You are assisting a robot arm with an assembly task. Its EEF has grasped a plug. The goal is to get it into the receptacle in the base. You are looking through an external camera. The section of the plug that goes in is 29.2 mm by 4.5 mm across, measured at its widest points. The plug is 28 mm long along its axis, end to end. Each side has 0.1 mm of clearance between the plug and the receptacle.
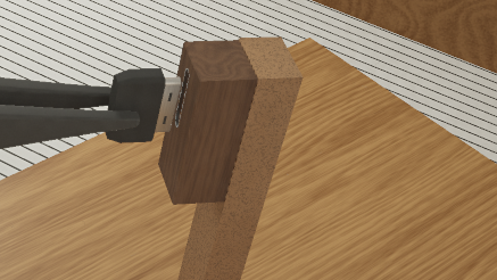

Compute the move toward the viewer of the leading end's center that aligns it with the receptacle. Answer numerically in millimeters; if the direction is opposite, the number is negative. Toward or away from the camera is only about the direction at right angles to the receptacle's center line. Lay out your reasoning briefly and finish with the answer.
Leading end at x=174, y=104, receptacle at x=182, y=98
Gap along the axis ≈ 3.2 mm
Pushed straight in, it lands at x=181, y=104
Its miss has a component of 0.6 px away from the viewer
Scale that way ≈ 0.71 px/mm
Offset = 0.6 / 0.71 = 0.8 mm
=> +0.8
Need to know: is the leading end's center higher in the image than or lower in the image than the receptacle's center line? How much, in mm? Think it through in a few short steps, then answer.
Leading end at x=174, y=104, receptacle at x=182, y=98
Gap along the axis ≈ 3.2 mm
Pushed straight in, it lands at x=181, y=104
Its miss has a component of 6.4 px toward the bottom of the picture
Scale that way ≈ 2.34 px/mm
Offset = 6.4 / 2.34 = 2.7 mm
=> Lower, 2.7 mm
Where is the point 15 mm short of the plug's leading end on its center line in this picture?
x=140, y=106
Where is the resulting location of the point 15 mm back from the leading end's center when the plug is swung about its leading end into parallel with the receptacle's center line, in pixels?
x=140, y=106
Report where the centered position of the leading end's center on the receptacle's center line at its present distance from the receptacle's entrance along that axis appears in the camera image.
x=174, y=98
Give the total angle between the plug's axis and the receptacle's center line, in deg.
1°
